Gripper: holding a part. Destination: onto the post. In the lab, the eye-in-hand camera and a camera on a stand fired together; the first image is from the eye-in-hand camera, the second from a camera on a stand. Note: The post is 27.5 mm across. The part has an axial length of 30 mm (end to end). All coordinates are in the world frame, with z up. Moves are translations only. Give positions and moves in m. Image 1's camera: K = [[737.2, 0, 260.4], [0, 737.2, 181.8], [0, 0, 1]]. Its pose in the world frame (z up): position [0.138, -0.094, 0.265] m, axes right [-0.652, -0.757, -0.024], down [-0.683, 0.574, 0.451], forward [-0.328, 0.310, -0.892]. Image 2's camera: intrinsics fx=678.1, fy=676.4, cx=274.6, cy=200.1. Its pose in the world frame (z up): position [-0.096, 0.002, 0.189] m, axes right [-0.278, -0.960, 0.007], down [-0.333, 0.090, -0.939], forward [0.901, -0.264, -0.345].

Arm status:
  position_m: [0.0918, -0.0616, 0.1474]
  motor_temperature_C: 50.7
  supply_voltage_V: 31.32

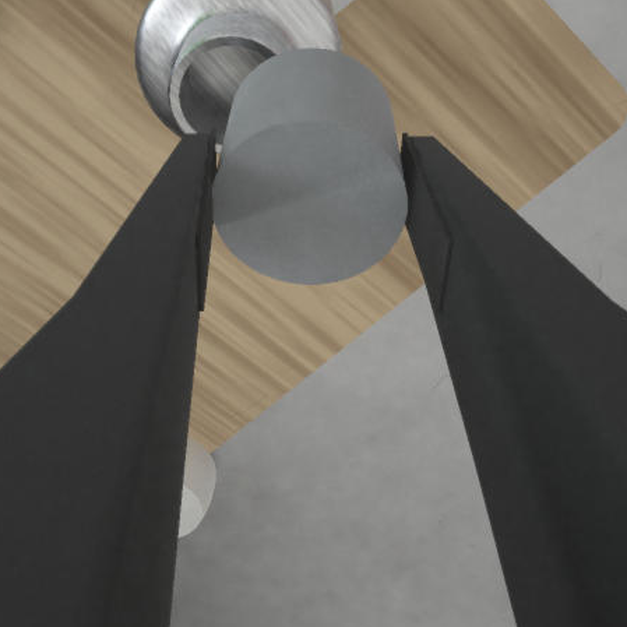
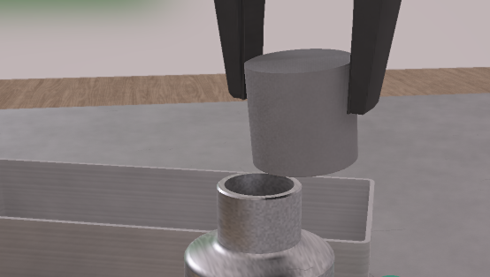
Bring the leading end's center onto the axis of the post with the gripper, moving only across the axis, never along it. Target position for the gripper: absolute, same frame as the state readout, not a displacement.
[0.1033, -0.0502, 0.1474]

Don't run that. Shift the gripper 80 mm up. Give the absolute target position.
[0.0918, -0.0616, 0.2274]
